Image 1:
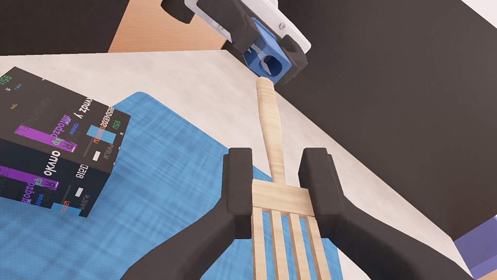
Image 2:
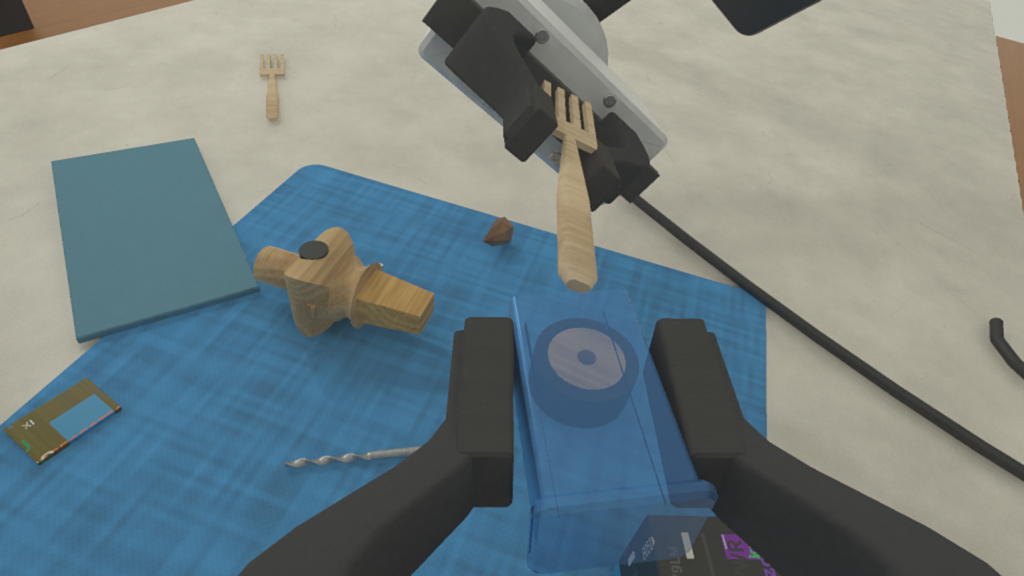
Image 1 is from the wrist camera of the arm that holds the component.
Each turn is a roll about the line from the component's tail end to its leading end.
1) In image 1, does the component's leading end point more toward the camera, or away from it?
away
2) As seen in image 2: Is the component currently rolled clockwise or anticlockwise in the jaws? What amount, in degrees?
anticlockwise, 15°
